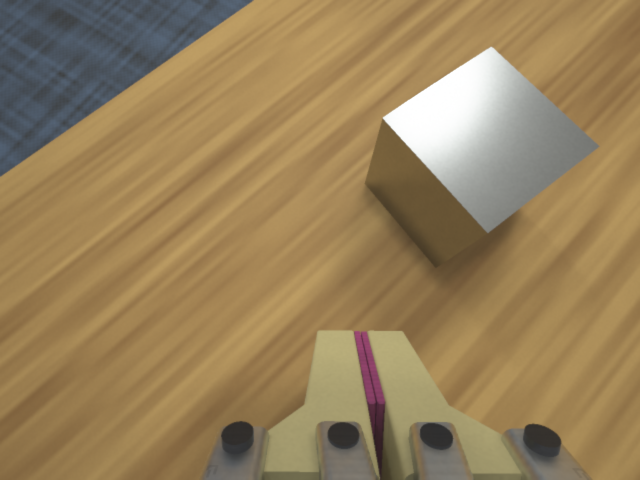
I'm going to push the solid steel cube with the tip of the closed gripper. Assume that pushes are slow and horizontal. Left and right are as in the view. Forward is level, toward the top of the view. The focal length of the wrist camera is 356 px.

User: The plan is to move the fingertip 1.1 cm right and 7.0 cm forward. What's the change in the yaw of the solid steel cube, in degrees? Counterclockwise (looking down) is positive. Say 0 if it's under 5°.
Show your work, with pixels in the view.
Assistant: The push goes from (358, 370) to (385, 130).
In the view, it goes mostly up.
The center of mass is at (460, 168). Projected to the push's height, it's at (456, 174).
The push's line passes left of the center of mass.
Pushing up, left of the center of mass, turns it clockwise.
Answer: -45
